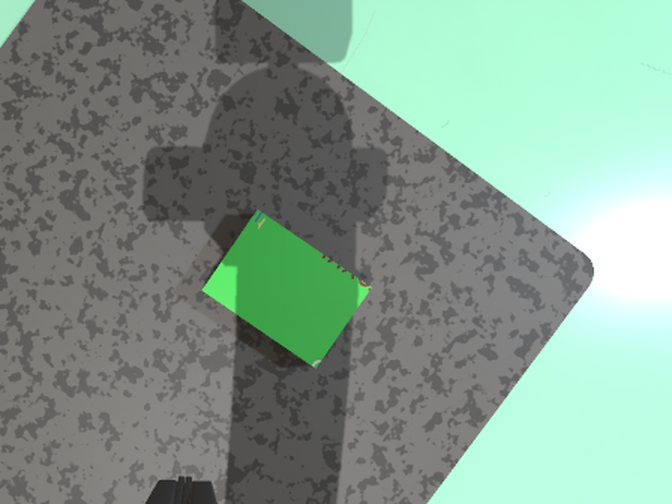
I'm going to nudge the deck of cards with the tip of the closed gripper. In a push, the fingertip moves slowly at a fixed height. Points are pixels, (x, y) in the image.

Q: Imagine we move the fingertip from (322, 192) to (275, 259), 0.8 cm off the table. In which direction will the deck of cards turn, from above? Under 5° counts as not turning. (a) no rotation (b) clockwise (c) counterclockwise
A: c
